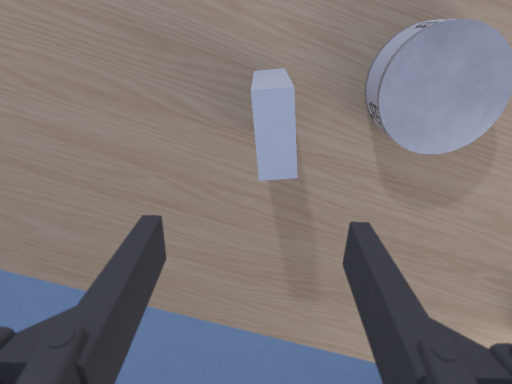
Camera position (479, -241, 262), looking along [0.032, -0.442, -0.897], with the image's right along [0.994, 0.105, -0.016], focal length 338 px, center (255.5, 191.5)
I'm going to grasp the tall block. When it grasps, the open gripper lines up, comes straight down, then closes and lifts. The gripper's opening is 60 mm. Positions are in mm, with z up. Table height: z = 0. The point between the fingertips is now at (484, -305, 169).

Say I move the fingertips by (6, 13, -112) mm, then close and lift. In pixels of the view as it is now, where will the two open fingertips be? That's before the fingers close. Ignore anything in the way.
(220, 118) and (319, 121)

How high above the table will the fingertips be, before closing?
58 mm

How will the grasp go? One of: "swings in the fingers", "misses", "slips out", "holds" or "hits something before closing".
holds
